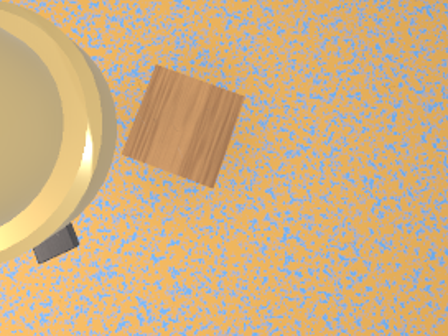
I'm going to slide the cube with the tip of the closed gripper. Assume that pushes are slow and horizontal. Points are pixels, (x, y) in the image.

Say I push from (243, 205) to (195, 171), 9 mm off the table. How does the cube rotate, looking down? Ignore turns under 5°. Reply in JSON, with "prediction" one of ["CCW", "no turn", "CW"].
{"prediction": "CW"}
